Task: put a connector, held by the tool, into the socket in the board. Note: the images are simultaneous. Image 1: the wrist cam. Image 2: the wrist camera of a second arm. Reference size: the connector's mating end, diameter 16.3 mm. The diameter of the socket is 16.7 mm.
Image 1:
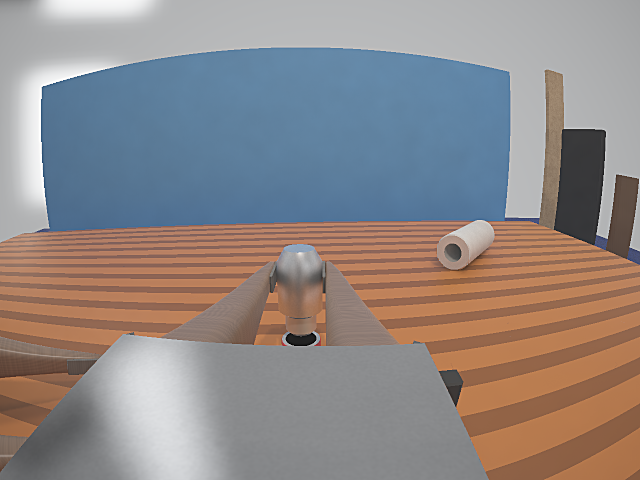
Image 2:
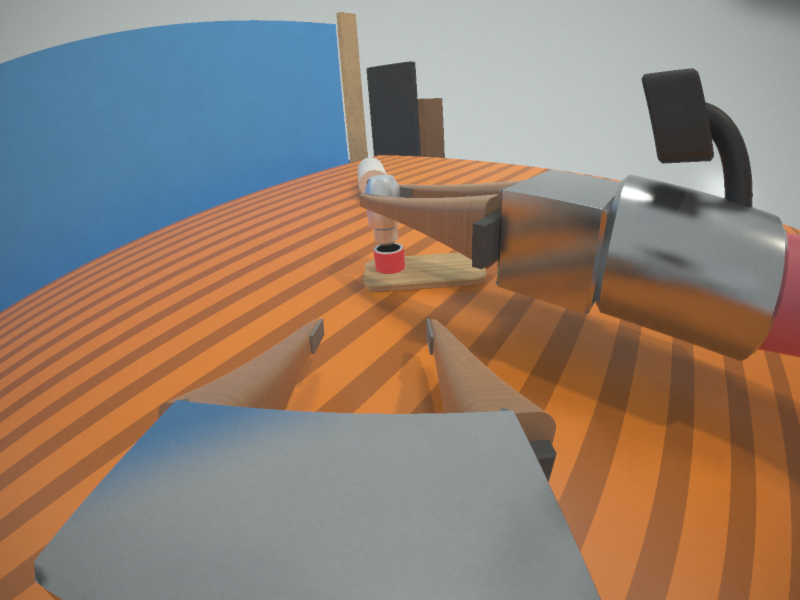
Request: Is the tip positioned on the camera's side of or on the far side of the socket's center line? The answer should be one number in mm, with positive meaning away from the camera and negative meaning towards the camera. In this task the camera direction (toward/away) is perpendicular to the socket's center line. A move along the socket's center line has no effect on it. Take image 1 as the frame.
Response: 1.3

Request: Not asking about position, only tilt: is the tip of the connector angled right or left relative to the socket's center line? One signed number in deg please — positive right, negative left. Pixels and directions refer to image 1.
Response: 0
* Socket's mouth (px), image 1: (301, 338)
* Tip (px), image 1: (301, 330)
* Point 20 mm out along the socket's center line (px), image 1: (299, 305)
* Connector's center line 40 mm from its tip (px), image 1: (299, 260)
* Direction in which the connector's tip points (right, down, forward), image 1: [0.00, 0.96, 0.27]
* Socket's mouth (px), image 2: (388, 248)
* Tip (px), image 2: (386, 242)
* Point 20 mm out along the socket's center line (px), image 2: (386, 220)
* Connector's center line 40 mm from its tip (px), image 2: (381, 186)
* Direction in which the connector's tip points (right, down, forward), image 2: [0.07, 0.86, 0.50]
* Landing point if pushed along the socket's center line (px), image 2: (387, 247)
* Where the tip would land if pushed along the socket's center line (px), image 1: (301, 337)

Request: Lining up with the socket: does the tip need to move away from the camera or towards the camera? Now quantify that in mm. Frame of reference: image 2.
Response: Towards, 1.0 mm
